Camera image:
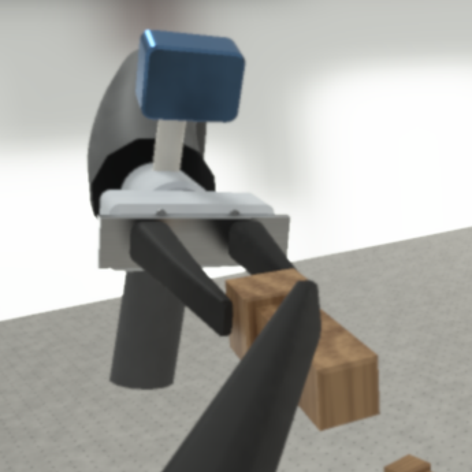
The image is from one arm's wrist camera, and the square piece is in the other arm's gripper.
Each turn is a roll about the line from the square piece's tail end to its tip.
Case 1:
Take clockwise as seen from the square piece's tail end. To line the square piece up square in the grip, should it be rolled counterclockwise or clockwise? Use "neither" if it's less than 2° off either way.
counterclockwise
